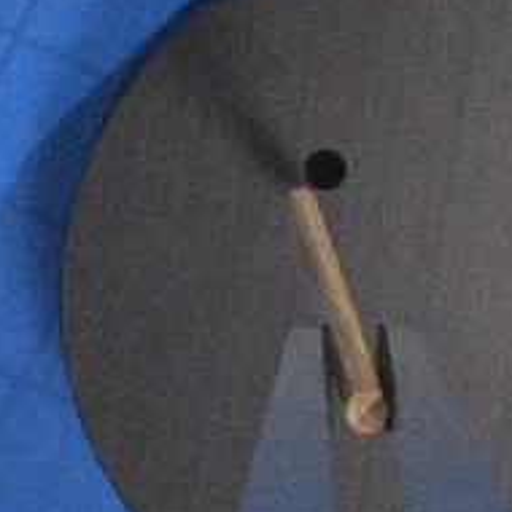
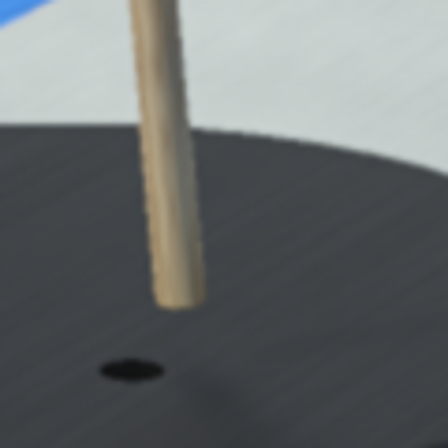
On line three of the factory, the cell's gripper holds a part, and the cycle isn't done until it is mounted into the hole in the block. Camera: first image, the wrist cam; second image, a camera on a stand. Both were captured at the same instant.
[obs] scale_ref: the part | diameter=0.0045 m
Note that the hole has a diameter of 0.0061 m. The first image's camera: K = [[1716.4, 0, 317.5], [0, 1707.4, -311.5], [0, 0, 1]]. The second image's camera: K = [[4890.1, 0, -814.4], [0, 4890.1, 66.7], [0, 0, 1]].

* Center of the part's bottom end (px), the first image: x=299, y=202
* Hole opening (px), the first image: x=325, y=170
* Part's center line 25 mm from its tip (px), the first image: x=320, y=266
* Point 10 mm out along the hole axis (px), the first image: x=327, y=191
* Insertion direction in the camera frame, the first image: [-0.02, -0.02, 1.00]
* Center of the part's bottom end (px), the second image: x=181, y=303
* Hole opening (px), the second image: x=132, y=370
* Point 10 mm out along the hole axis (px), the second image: x=131, y=268
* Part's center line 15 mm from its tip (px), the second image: x=167, y=147
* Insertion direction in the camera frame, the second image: [0.06, 0.95, 0.29]
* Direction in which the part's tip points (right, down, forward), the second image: [0.14, 0.96, 0.24]
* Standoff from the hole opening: 6 mm
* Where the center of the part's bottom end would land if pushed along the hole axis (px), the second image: x=181, y=365
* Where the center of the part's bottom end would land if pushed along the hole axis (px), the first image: x=299, y=189
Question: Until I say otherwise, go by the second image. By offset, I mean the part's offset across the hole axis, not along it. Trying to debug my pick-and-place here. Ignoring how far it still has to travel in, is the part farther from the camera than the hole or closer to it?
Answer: Farther
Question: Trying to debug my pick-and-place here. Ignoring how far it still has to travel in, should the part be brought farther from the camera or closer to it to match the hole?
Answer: Closer
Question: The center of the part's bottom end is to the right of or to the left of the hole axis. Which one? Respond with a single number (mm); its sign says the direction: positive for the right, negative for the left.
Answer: 5
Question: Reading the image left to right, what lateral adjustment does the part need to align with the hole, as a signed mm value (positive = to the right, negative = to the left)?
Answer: -5 mm
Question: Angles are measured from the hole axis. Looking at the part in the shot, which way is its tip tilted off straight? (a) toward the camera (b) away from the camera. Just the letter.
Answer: a
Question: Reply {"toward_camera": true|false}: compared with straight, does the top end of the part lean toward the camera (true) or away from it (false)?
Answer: {"toward_camera": false}
